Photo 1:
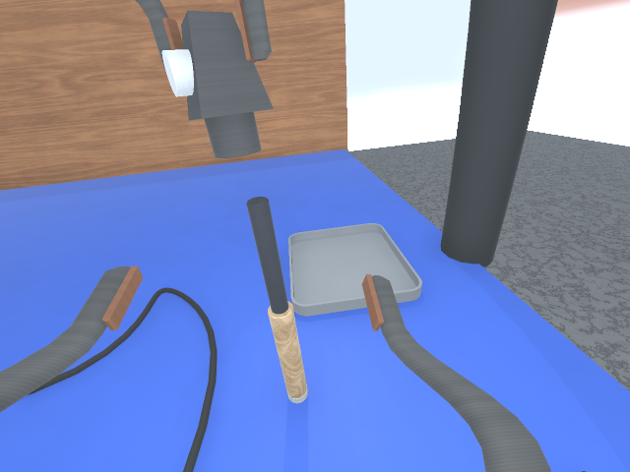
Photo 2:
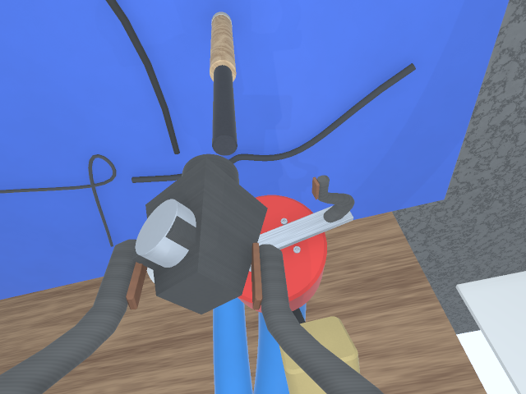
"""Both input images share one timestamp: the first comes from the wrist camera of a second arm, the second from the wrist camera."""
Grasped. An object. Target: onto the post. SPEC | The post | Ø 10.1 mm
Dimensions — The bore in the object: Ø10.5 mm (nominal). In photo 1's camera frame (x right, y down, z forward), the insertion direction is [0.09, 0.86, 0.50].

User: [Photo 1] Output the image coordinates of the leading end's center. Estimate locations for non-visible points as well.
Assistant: (238, 153)
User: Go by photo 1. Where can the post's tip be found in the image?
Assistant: (257, 200)
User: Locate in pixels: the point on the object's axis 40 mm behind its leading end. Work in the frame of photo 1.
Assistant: (210, 36)
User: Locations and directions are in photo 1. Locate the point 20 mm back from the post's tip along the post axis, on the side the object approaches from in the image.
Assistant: (247, 154)
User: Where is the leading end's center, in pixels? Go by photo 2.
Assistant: (211, 176)
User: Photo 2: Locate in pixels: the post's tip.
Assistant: (224, 146)
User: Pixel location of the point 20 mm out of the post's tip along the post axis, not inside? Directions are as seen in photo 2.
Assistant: (225, 180)
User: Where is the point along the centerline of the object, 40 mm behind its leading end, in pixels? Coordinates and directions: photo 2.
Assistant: (201, 277)
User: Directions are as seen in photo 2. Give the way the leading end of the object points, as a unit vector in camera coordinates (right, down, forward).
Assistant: [-0.07, -0.70, 0.71]
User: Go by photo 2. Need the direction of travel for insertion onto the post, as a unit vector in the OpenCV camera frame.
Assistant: [-0.11, -0.73, 0.68]
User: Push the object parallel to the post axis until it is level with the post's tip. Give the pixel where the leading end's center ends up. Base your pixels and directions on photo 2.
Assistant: (211, 141)
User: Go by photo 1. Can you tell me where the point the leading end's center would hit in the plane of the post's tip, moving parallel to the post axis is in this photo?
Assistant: (248, 198)
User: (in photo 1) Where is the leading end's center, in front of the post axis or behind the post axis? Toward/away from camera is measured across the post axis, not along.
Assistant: Behind
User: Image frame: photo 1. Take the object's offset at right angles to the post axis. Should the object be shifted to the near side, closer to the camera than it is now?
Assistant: Yes
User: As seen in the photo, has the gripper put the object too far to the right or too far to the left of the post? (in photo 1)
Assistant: It has put it too far to the left.
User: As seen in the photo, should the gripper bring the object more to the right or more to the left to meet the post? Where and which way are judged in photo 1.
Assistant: It should bring it more to the right.
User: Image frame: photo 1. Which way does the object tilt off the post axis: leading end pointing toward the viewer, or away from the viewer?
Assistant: Toward
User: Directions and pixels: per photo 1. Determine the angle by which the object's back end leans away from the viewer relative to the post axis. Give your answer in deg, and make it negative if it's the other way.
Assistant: 4
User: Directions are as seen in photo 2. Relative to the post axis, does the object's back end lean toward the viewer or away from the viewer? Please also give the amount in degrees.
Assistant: Toward, 3°
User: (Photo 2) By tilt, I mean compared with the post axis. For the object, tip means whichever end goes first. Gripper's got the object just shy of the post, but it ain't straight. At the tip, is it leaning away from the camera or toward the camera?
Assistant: Away
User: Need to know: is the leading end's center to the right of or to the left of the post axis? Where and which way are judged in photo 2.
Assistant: Left
